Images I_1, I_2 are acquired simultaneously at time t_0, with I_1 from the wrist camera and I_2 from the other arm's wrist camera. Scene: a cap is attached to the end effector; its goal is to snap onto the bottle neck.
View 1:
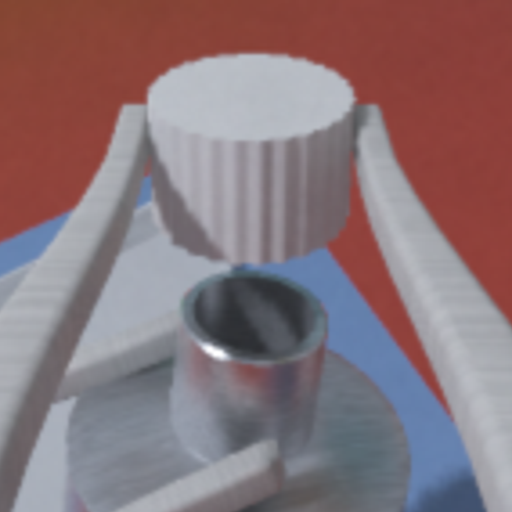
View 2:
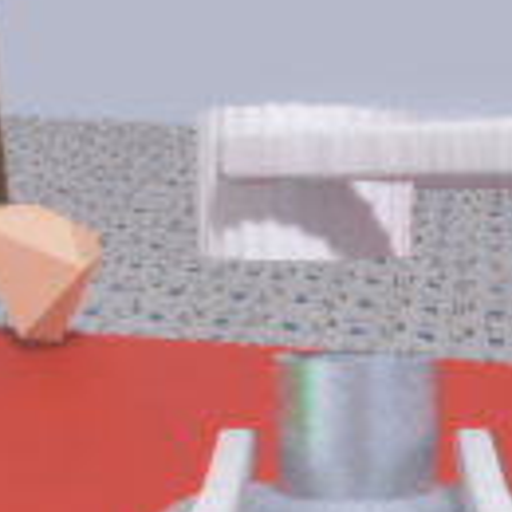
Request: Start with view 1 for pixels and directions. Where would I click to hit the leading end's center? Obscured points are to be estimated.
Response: (250, 206)
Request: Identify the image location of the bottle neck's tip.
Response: (254, 311)
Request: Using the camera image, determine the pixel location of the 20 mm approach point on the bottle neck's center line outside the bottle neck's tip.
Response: (267, 199)
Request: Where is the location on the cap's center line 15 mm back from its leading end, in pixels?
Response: (251, 122)
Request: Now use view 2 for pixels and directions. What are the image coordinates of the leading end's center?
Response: (304, 254)
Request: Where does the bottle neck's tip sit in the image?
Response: (354, 354)
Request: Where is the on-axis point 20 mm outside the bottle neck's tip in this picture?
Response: (354, 217)
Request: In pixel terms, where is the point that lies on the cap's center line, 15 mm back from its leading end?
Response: (304, 151)
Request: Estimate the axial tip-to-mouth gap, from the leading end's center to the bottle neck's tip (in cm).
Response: 1.5 cm
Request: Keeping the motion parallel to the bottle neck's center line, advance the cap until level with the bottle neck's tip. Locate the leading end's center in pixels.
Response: (304, 354)
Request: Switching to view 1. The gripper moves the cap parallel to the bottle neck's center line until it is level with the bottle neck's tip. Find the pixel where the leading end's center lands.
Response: (242, 284)
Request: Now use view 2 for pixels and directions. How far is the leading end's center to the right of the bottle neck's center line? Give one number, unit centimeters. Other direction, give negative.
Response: -0.7
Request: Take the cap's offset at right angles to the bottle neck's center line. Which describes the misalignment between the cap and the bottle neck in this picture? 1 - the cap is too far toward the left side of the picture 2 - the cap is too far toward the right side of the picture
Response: 1
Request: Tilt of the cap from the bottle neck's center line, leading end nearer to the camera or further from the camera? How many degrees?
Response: further, 6.1 degrees
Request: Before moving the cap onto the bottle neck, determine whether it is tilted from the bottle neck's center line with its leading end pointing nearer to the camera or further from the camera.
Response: further
